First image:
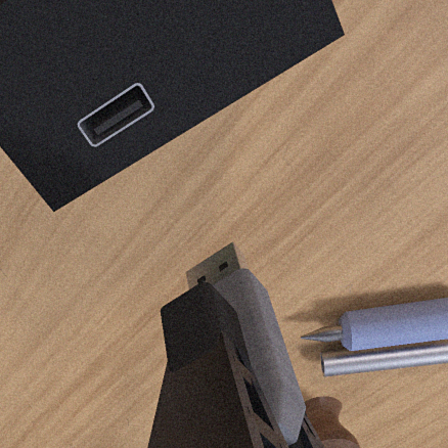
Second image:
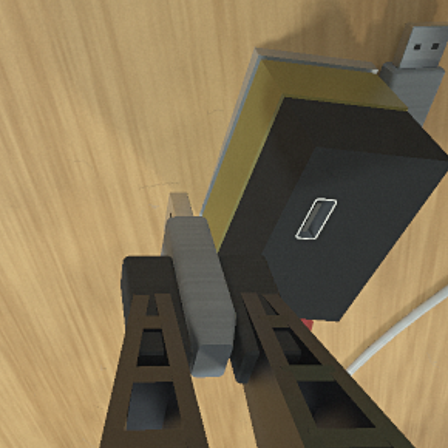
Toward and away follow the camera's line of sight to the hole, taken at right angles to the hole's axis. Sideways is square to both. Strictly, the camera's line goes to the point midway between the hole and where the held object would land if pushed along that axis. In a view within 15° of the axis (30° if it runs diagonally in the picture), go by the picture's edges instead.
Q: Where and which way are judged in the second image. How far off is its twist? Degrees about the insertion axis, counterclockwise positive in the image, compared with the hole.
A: +7

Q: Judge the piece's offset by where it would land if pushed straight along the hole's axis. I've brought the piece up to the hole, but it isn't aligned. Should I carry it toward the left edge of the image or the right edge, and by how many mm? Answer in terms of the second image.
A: The right edge, 31.7 mm

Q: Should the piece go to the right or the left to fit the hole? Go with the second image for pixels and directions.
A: It should go to the right.

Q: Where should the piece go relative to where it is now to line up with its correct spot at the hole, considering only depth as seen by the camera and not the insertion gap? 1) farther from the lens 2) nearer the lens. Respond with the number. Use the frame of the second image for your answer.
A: 1
